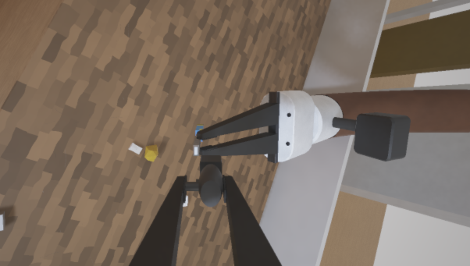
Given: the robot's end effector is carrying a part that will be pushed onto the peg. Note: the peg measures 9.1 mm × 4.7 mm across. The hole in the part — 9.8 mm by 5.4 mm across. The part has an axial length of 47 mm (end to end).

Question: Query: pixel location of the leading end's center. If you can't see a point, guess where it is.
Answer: x=210, y=167
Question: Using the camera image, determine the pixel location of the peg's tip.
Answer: x=195, y=150
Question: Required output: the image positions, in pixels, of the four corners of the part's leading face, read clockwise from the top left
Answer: x=200, y=155, x=221, y=155, x=220, y=179, x=200, y=179
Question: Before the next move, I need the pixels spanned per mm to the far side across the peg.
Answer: 1.2
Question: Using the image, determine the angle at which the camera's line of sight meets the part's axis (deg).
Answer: 20°
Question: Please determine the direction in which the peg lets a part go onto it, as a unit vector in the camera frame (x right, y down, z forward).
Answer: [0.00, -0.15, 0.99]
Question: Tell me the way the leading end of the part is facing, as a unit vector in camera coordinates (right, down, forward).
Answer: [0.02, -0.17, 0.99]
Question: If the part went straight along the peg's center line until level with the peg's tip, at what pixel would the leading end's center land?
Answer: x=210, y=167
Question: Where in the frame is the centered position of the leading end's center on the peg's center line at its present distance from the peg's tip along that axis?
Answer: x=195, y=151
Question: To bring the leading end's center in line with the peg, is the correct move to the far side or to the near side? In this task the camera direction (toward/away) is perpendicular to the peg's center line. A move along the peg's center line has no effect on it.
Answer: near side
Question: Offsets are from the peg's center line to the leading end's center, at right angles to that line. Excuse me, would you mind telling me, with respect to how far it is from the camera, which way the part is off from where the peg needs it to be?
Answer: Too far from the camera
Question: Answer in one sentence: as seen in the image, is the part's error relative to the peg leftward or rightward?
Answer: Its error is rightward.
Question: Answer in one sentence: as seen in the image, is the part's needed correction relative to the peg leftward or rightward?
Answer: Its needed correction is leftward.
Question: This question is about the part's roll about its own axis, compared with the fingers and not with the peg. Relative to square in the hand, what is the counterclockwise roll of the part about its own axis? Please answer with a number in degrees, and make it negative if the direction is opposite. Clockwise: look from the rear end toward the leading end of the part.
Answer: 0
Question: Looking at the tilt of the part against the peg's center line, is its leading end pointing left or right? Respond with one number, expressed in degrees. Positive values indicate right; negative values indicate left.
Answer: 1
